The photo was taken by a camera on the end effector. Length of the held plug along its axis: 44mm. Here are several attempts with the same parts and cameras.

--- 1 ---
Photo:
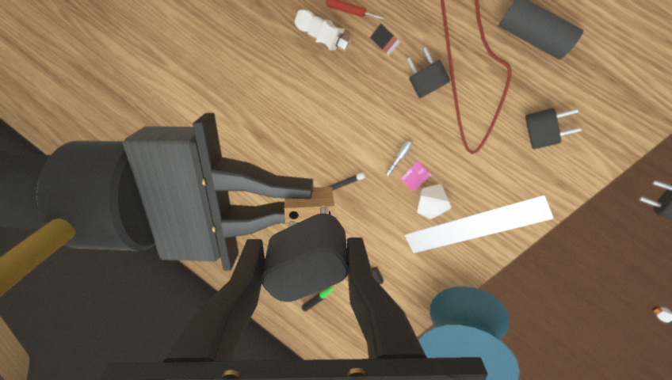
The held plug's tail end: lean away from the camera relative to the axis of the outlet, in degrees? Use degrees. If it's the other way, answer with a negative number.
2
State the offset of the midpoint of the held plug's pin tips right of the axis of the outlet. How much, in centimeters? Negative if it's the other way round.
-0.1
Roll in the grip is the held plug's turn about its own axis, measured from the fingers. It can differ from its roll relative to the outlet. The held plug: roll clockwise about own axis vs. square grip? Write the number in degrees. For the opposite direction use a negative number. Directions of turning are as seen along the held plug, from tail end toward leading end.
-29
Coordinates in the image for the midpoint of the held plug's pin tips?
(308, 216)

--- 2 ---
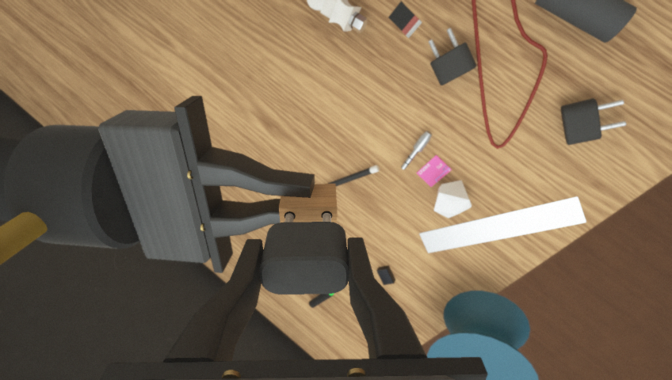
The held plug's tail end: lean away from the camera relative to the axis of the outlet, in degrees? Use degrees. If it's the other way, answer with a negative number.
0
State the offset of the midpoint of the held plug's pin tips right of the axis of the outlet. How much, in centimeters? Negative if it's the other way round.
0.0
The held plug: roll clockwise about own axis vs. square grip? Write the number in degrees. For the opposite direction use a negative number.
0
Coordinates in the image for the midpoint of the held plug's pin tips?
(308, 216)

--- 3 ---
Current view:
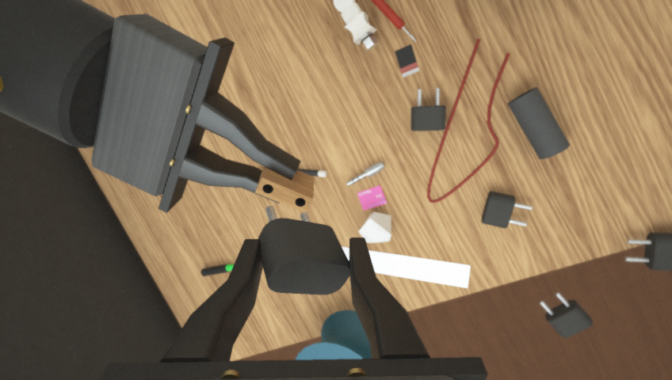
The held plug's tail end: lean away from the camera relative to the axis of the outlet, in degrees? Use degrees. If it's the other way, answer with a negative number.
2
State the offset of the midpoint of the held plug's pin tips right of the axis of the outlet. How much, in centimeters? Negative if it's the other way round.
0.3
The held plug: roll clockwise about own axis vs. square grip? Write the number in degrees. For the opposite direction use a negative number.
28
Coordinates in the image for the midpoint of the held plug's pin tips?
(287, 211)

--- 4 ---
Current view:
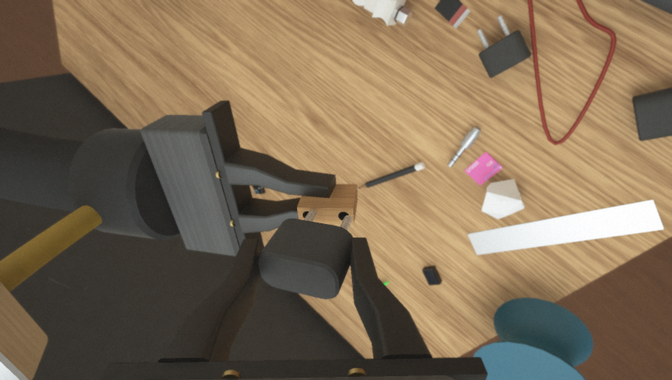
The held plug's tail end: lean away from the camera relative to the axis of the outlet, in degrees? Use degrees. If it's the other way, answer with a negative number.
4
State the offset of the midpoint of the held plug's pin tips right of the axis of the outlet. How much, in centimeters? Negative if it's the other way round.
0.3
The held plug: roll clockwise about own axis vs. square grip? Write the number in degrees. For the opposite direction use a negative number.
-3
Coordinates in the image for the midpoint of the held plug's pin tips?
(330, 215)

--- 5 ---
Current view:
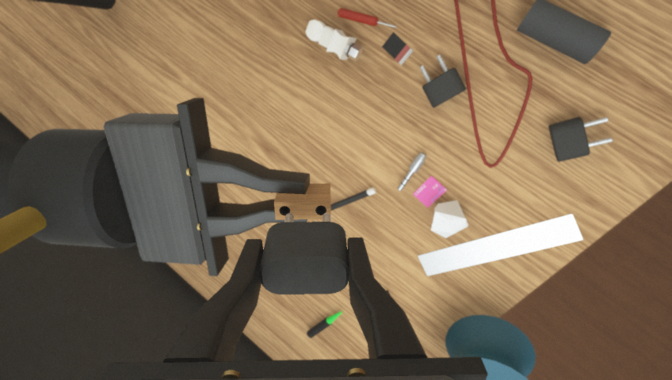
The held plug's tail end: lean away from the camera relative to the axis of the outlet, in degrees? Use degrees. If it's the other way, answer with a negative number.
7
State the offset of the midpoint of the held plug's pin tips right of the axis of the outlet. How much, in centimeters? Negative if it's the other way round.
0.3
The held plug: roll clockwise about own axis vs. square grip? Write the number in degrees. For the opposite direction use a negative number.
0
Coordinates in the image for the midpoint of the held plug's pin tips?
(308, 216)
